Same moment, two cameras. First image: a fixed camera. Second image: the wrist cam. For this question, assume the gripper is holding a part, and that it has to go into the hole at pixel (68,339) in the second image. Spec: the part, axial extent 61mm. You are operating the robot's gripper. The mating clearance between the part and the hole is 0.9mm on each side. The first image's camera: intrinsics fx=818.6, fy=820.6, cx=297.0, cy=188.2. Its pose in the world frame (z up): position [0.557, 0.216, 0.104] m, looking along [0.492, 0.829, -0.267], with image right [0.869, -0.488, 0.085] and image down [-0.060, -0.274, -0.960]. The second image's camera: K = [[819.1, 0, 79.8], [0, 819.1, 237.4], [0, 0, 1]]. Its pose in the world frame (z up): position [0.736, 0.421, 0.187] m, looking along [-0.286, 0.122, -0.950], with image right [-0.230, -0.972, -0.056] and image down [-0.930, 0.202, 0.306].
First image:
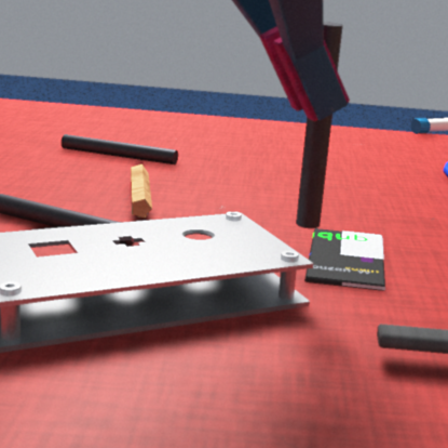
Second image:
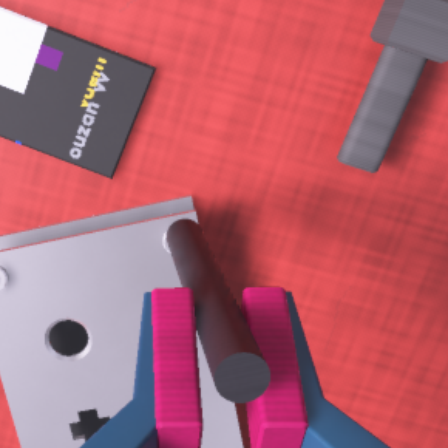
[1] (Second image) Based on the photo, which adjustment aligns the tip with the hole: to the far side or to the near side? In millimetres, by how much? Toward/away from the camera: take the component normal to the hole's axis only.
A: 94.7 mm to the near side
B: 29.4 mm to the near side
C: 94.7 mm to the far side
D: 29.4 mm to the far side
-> D

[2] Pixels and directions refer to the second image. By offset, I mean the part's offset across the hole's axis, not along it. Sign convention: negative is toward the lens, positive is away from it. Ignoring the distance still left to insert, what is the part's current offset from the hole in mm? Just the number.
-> -29.4

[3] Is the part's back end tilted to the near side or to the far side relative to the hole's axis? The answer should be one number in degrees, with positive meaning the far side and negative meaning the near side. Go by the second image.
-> 0.2

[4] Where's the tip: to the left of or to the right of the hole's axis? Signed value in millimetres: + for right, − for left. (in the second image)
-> 24.8

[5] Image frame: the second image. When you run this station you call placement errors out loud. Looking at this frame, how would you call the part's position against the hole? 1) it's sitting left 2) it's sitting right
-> 2

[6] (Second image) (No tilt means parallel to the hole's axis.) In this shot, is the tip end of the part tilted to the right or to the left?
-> It's tilted to the left.

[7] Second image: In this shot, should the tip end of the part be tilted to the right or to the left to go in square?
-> It should be tilted to the right.
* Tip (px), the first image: (307, 224)
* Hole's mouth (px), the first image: (198, 234)
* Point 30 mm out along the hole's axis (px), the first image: (203, 146)
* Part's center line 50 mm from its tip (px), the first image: (325, 63)
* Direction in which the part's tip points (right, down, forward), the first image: [-0.10, 0.94, 0.32]
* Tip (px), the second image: (184, 236)
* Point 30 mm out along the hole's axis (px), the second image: (57, 404)
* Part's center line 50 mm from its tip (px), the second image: (227, 341)
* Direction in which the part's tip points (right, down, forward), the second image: [0.00, -0.31, 0.95]
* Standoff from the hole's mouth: 11.8 mm
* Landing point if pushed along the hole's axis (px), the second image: (181, 219)
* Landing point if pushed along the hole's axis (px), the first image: (304, 259)

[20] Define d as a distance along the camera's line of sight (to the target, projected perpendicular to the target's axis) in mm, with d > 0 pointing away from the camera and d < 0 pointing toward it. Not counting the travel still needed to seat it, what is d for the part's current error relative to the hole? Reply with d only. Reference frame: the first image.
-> -16.8

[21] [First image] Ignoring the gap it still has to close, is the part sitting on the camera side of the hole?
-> Yes
